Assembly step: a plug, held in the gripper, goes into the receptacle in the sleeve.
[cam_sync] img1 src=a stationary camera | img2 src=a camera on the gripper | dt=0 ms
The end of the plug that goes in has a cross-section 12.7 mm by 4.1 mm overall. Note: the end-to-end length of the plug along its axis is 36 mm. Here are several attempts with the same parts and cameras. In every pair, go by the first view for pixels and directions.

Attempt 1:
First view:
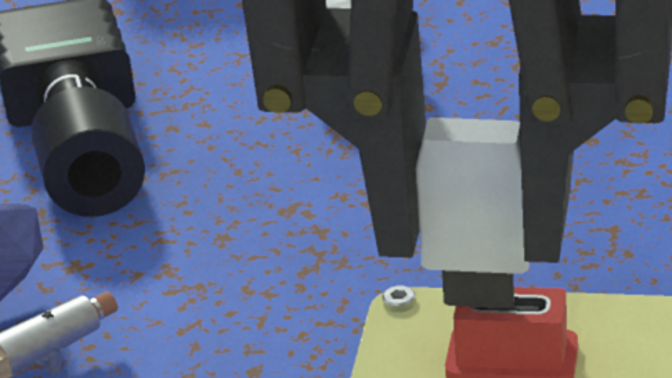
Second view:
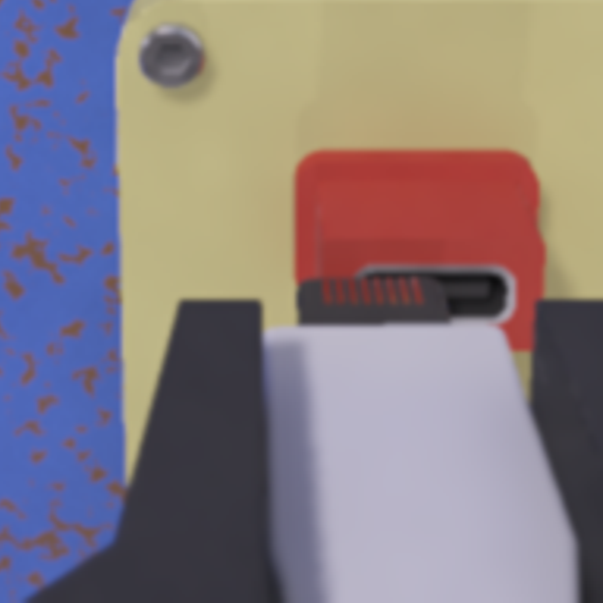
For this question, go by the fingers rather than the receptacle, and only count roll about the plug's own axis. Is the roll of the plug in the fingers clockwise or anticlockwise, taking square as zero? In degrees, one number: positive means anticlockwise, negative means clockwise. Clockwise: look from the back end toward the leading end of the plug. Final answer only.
0

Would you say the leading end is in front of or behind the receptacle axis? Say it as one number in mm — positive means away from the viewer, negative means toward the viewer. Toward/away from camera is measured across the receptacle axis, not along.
0.8

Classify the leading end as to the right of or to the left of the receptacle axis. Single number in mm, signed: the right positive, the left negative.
-5.6

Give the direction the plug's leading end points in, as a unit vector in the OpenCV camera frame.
[0.00, 0.77, 0.64]

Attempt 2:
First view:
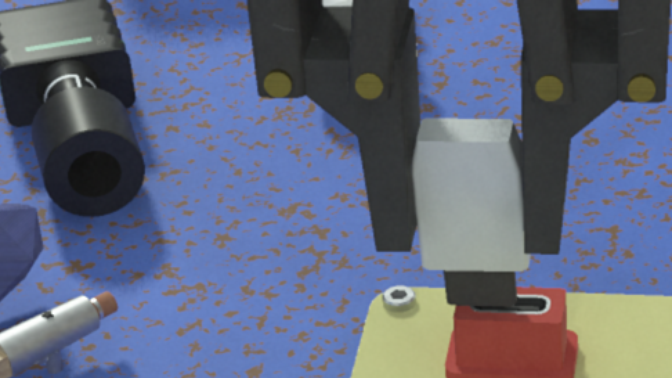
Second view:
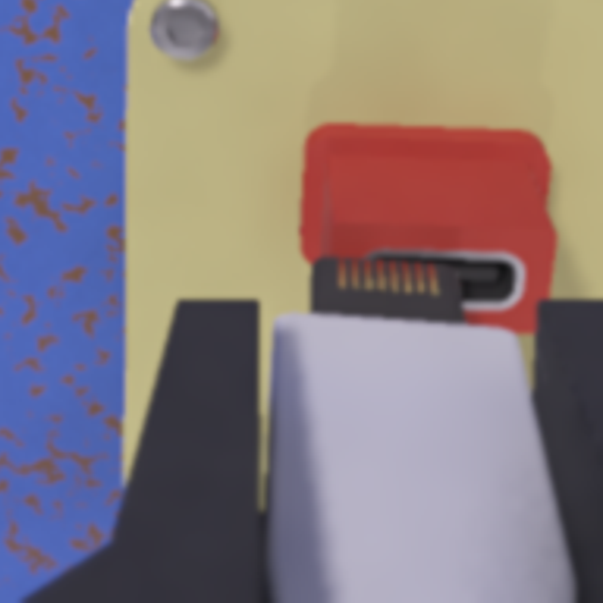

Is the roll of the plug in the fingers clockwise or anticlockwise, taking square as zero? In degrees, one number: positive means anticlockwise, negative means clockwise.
-3

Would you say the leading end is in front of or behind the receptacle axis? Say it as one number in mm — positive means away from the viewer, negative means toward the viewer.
1.0

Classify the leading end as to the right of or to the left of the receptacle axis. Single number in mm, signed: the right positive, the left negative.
-5.0

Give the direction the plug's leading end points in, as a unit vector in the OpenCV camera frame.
[0.05, 0.77, 0.64]

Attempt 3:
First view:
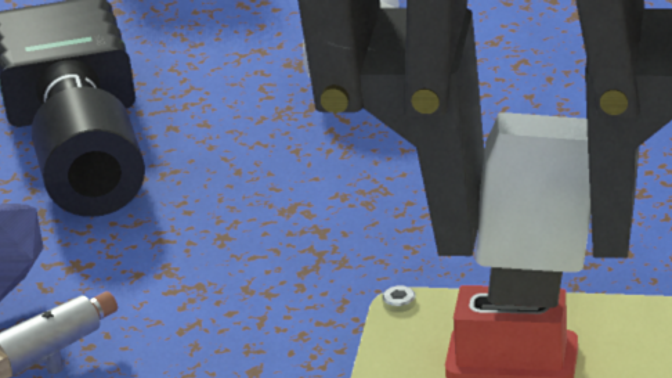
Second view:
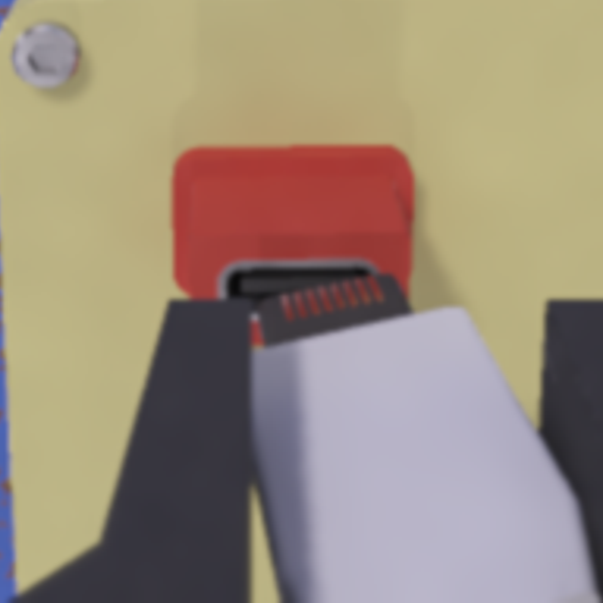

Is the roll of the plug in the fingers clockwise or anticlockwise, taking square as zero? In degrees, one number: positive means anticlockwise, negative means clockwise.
8

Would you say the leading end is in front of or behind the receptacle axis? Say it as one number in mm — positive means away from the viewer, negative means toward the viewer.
-0.9

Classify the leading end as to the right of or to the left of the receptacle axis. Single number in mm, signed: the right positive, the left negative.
2.3

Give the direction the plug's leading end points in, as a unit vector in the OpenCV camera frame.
[-0.12, 0.79, 0.61]
